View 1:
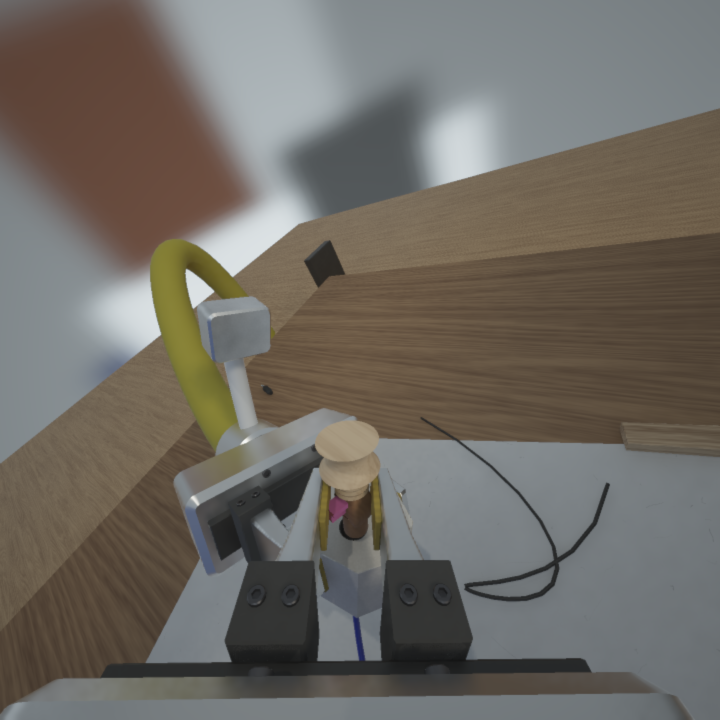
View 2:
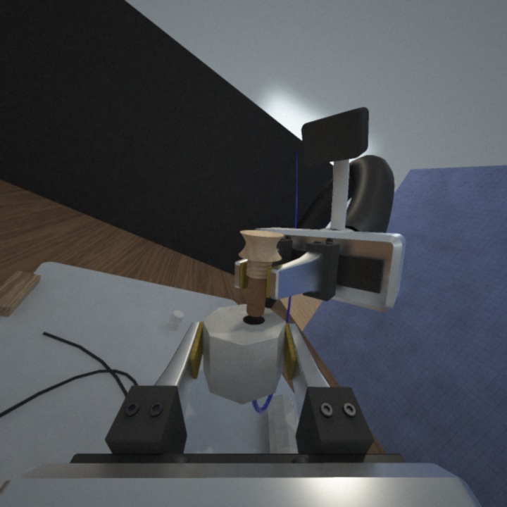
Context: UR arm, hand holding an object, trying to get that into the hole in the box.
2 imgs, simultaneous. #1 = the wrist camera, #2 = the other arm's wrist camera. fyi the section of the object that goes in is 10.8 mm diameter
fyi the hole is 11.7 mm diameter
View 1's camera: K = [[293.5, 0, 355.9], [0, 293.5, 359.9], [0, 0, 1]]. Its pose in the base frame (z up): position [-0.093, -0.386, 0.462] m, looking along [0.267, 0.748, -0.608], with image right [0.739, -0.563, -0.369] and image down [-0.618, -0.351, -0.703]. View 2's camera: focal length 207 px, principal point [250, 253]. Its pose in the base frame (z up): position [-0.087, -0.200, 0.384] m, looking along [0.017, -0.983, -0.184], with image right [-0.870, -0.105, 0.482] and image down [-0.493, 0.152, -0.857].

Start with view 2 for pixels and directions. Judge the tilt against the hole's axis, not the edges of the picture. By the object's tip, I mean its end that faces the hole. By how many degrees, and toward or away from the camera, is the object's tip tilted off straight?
4.3 degrees, away from the camera.

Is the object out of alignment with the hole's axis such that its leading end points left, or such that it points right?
Left

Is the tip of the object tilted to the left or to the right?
The tip is tilted to the left.

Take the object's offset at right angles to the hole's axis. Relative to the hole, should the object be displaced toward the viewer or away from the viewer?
Toward the viewer

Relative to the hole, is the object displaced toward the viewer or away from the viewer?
Away from the viewer
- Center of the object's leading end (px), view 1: [356, 527]
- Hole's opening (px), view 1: [353, 526]
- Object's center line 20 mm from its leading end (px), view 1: [352, 493]
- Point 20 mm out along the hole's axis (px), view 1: [353, 494]
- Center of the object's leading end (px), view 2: [255, 312]
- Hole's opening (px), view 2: [253, 319]
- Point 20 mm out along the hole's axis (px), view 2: [254, 286]
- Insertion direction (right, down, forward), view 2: [-0.03, 0.99, 0.16]
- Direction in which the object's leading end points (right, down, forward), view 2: [-0.07, 0.97, 0.23]
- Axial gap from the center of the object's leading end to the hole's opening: 3 mm
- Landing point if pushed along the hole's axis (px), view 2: [255, 317]
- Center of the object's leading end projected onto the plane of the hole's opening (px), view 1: [356, 532]

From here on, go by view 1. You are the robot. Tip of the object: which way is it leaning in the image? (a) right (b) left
a

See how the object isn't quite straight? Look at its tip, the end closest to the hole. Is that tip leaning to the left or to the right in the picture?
Right

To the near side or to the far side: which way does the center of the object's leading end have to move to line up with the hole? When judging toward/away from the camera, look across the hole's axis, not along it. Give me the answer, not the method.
Far side
